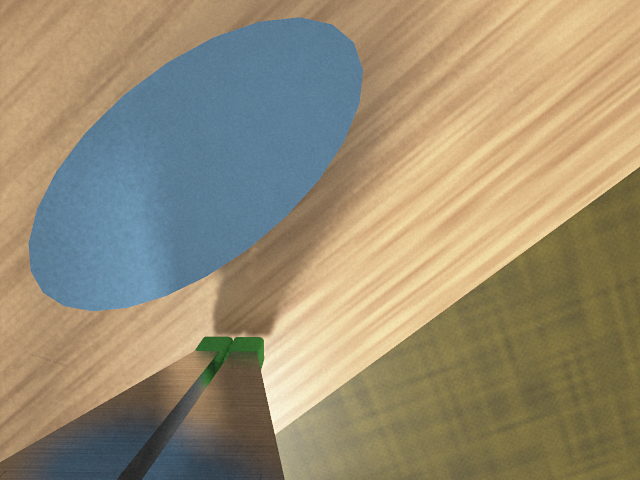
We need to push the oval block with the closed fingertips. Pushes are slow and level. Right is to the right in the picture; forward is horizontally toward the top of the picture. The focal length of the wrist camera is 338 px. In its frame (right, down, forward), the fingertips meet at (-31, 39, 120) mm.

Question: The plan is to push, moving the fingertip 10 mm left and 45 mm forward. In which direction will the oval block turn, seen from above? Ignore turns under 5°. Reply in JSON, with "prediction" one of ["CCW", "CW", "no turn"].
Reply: {"prediction": "CW"}
